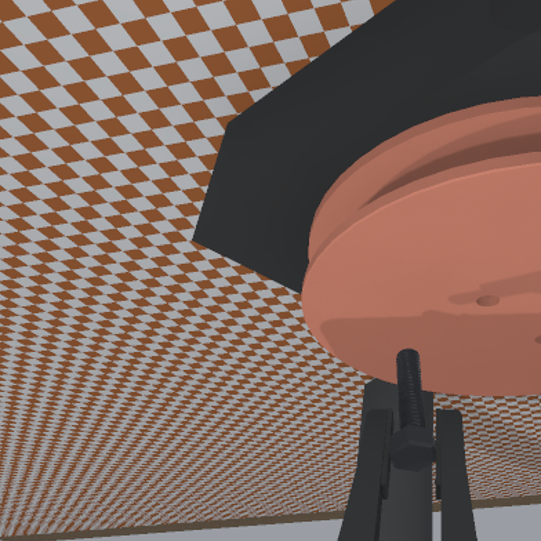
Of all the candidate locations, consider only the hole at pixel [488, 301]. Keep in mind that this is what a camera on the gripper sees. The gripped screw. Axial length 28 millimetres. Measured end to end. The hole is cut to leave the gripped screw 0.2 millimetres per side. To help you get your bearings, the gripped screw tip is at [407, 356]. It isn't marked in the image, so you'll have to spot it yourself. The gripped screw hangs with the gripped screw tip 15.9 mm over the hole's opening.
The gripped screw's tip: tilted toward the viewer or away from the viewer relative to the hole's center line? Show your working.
If it were straight, the gripped screw would be seen about 67° from end-on
It's seen about 47° from end-on
Its back end leans 67 - 47 = 20° toward the viewer, so its tip points away from the viewer
Answer: Away
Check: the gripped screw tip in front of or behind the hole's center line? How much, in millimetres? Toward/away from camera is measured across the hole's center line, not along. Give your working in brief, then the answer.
Tip at [407, 356], hole at [488, 301]
Gap along the axis ≈ 15.9 mm
Pushed straight in, it lands at [407, 299]
Its miss has a component of 5.2 px toward the viewer
Scale that way ≈ 1.78 px/mm
Offset = 5.2 / 1.78 = 2.9 mm
Answer: In front, 2.9 mm
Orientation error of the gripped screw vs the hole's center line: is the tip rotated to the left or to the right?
Left
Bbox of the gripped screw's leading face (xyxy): [396, 348, 419, 364]
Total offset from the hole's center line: 21.9 mm
